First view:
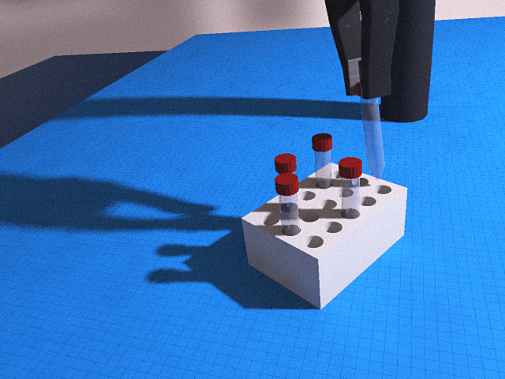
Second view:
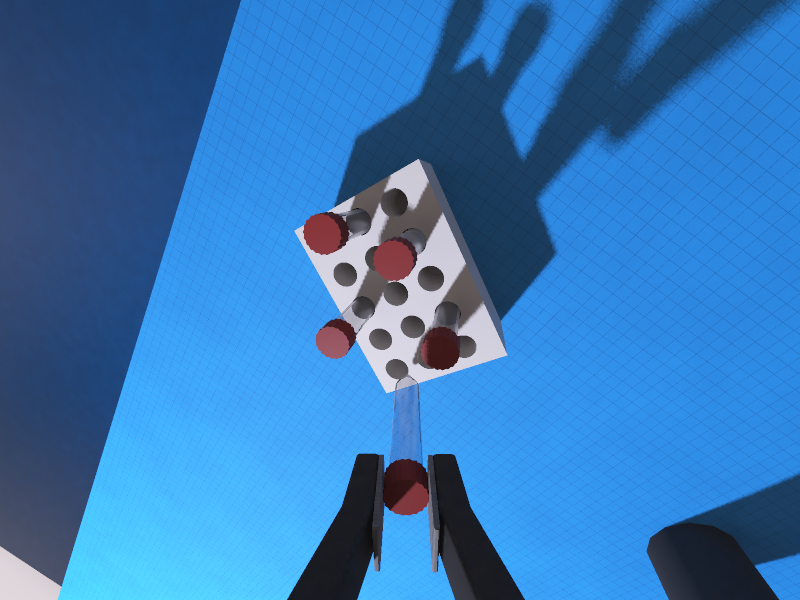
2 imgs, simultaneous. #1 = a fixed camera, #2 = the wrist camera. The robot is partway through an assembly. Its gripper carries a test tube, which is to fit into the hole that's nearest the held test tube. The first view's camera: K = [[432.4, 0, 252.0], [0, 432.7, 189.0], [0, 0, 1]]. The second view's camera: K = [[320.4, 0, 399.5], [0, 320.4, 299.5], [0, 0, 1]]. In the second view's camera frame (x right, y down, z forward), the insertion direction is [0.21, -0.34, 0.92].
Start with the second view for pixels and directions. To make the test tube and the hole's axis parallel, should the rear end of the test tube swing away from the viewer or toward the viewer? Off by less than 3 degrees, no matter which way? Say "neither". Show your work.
Tip at (407, 376)
50 mm back along its center line: (406, 431)
If it were straight, that would be at (387, 433)
The difference has a component of 7.8 px toward the viewer
At about 1.59 px/mm, that's 7.8 / 1.59 = 4.9 mm
Its rear end leans asin(4.9 / 50) = 6° that way, so its tip points away from the viewer
So: away
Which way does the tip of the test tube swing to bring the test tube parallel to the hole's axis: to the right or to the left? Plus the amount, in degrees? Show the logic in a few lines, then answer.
Tip at (407, 376)
50 mm back along its center line: (406, 431)
If it were straight, that would be at (387, 433)
The difference has a component of 16.8 px to the right
At about 2.08 px/mm, that's 16.8 / 2.08 = 8.1 mm
Its rear end leans asin(8.1 / 50) = 9° that way, so its tip points to the left
So: right, 9 degrees
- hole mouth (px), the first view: (382, 189)
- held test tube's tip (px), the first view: (377, 178)
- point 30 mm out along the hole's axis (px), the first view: (383, 159)
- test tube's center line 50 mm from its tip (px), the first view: (371, 124)
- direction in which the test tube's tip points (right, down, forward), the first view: [0.21, 0.91, 0.36]
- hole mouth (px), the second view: (396, 369)
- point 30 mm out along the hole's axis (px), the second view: (385, 397)
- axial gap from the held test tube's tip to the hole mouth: 6.6 mm
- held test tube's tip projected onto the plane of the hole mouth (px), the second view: (409, 370)
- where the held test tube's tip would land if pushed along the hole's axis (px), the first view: (377, 185)
